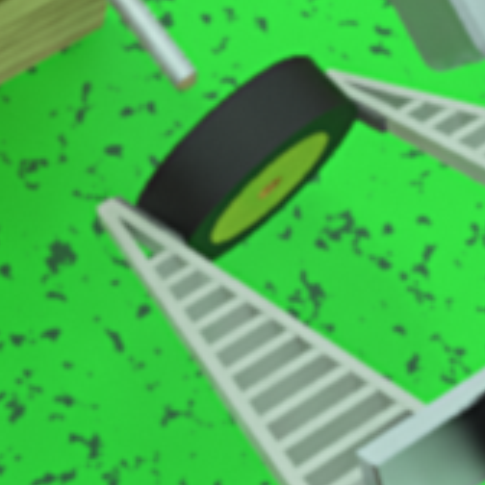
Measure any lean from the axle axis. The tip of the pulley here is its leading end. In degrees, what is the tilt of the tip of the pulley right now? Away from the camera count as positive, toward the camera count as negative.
-2.5°
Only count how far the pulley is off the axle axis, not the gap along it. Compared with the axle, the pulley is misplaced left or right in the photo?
Left
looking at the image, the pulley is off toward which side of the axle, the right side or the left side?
the left side
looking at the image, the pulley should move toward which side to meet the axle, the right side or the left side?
the right side
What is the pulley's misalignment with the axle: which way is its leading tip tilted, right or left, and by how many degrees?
Left, 5.6 degrees
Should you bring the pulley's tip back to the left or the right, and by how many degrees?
The right, 5.6°
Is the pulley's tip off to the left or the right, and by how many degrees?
The left, 5.6°
